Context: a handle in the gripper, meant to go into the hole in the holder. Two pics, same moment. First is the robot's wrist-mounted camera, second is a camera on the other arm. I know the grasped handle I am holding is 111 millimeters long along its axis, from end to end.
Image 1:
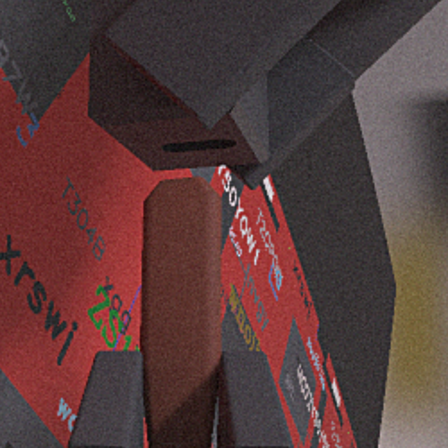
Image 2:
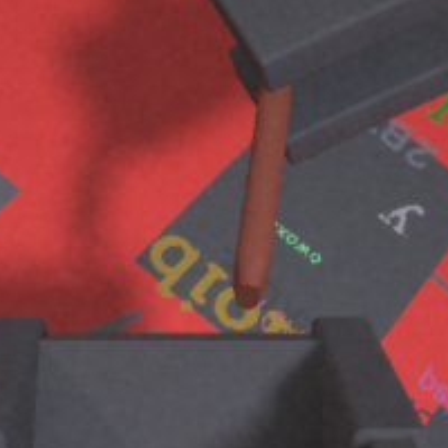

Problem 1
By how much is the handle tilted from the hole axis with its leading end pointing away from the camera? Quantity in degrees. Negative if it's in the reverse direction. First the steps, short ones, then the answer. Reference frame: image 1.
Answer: If it were straight, the handle would be seen about 75° from end-on
It's seen about 66° from end-on
Its tail end leans 75 - 66 = 9° towards the camera, so its leading end points away from the camera
Final answer: 9

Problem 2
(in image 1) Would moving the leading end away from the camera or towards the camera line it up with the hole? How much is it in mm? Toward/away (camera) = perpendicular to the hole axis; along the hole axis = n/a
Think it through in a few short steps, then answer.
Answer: Image 1: leading end at (182,181), hole at (198,145)
Image 2: leading end at (247,297), hole at (174,359)
Let g be the gap along the axis, d the offset away from image 1's camera, and s the offset to the right in image 1
s ≈ -3.4 mm
In image 1 it looks 7.0 mm out along the axis: 0.95 g + 0.3 d = 7.0
In image 2 it looks 11.4 mm across the axis (right is positive): -0.97 d - 0.25 s = 11.4
Solving: g = 10.8 mm, d = -10.9 mm
Final answer: 10.9 mm away

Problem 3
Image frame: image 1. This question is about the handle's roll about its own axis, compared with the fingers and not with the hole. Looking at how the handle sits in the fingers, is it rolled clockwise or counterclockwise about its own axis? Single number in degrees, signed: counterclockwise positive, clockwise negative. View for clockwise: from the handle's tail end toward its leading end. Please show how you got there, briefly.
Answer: Across its leading end, its midline runs from (159,183) to (204,179)
Square in the fingers, that would run from (158,181) to (205,181)
So it's rolled about 15° counterclockwise
Final answer: 15
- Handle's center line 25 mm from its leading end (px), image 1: (180,304)
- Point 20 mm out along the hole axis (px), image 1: (199,237)
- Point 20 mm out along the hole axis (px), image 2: (175,243)
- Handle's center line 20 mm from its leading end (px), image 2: (262,188)
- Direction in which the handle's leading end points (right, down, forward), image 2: [-0.16, 0.92, -0.36]
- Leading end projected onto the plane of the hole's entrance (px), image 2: (249,361)
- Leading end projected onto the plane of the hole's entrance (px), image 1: (181,129)

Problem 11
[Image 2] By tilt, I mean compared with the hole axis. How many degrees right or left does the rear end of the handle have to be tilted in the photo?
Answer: 9° left.

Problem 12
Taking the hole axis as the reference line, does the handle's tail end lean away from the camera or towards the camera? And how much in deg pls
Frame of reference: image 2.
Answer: 1 deg towards
